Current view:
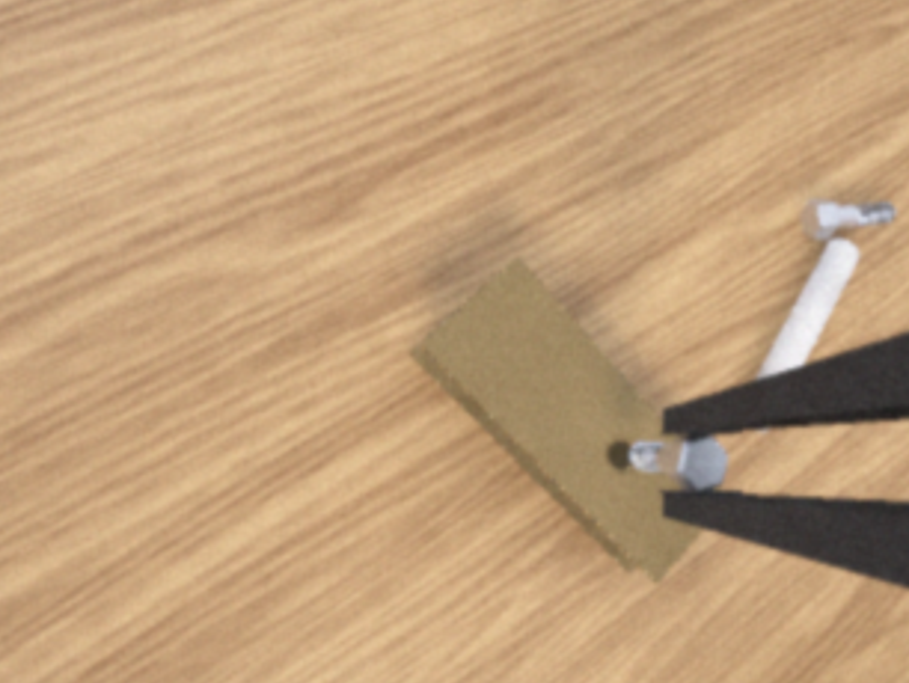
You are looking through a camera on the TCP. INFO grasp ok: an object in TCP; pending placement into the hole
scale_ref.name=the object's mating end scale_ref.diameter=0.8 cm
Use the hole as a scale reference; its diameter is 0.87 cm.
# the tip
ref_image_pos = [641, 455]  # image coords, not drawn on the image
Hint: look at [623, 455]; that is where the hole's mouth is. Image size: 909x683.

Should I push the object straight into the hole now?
Yes. It's lined up and straight, so slide it straight in.
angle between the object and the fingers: 4°
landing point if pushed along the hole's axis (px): [623, 454]
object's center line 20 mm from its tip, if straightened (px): [673, 456]
